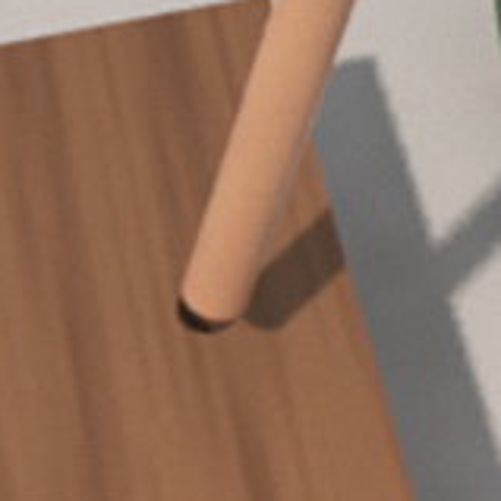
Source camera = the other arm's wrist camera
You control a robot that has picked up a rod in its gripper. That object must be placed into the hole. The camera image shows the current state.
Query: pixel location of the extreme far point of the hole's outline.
[205, 282]
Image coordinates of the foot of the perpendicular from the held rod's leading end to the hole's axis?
[199, 237]
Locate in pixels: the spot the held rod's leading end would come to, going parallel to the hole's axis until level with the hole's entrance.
[223, 367]
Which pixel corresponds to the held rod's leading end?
[213, 298]
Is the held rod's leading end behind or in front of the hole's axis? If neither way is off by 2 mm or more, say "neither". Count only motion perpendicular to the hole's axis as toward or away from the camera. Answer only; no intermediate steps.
in front
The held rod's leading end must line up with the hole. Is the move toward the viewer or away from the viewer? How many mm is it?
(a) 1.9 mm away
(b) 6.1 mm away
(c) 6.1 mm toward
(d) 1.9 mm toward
b
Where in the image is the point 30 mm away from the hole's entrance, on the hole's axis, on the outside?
[167, 14]
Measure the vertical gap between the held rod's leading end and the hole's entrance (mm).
8.1 mm
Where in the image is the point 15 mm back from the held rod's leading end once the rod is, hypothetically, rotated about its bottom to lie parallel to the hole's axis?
[193, 152]
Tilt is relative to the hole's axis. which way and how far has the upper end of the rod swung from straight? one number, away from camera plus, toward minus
+4°
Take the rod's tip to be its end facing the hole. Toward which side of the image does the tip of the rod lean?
Left
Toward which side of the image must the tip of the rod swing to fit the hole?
Right
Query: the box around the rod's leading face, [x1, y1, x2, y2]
[181, 274, 246, 322]
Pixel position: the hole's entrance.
[209, 307]
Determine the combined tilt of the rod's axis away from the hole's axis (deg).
20°
